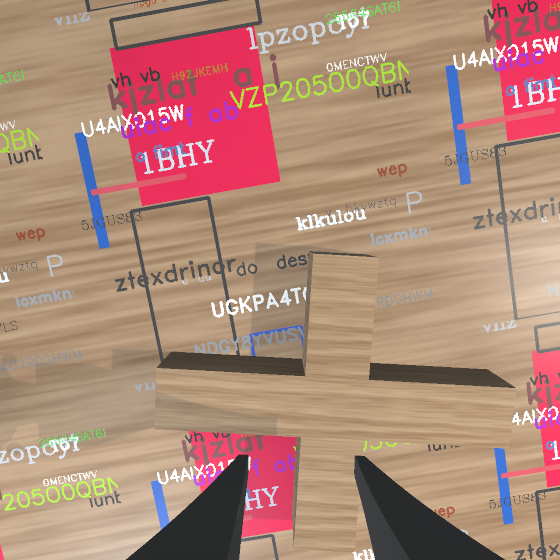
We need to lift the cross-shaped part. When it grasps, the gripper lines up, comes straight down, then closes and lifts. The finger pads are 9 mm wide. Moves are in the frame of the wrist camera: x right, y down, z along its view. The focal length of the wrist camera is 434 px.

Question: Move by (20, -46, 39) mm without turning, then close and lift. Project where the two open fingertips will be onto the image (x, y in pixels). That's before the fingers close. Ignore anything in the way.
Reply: (294, 334) and (381, 335)

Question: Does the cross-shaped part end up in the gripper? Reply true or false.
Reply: true

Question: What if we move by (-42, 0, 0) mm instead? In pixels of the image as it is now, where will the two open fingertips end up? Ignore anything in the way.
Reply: (142, 463) and (248, 464)

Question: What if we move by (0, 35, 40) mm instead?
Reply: (254, 499) and (340, 500)
